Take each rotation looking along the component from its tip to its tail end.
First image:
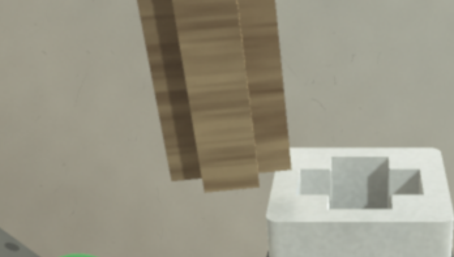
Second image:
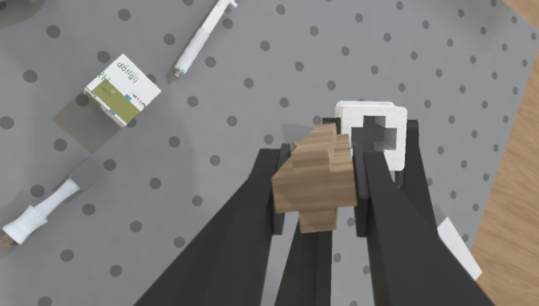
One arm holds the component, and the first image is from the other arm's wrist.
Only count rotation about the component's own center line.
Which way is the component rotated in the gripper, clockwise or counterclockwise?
clockwise

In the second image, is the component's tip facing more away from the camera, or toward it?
away
